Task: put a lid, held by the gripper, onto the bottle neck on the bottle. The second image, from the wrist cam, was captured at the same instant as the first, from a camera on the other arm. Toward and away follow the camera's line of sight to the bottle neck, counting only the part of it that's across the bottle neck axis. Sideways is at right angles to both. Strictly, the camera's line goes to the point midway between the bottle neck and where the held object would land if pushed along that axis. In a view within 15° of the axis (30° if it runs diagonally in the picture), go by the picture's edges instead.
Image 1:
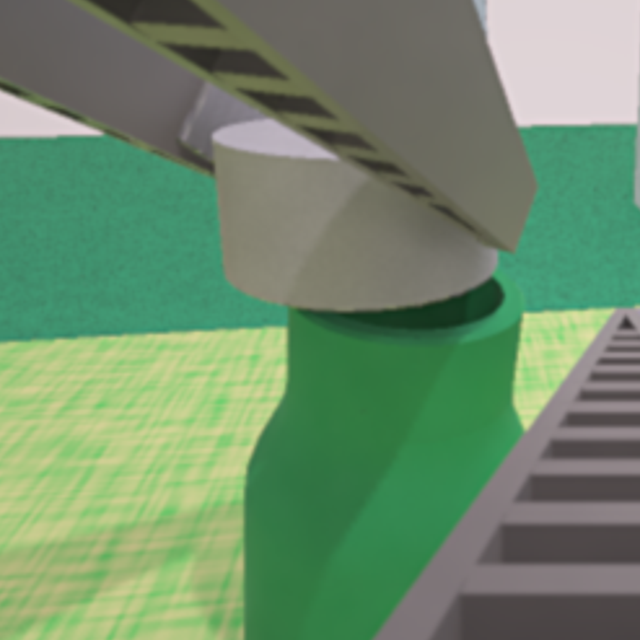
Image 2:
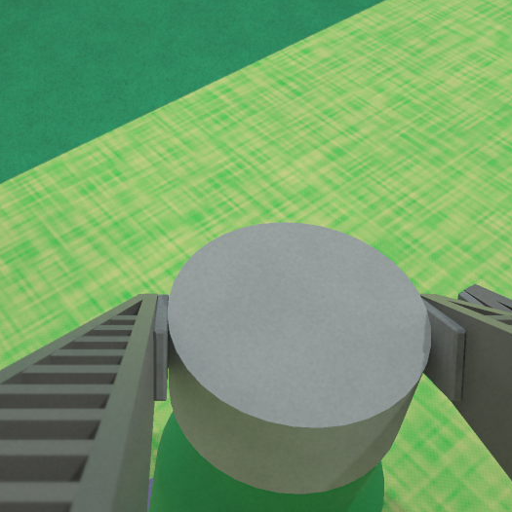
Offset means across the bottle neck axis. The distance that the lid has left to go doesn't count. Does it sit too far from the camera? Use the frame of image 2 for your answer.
No.
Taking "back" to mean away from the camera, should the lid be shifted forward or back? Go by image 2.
back
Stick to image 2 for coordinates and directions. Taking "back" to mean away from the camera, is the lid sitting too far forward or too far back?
too far forward
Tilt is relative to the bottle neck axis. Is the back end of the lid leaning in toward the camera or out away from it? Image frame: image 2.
toward
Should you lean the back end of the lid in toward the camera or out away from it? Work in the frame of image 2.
away
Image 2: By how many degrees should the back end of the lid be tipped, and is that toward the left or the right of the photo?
5°, toward the right.
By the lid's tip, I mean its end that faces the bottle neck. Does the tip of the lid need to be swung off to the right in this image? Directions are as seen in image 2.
No.
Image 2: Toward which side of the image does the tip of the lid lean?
Right
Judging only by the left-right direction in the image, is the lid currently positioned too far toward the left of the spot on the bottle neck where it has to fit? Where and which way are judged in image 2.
Yes
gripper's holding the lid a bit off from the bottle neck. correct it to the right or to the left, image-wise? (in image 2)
to the right
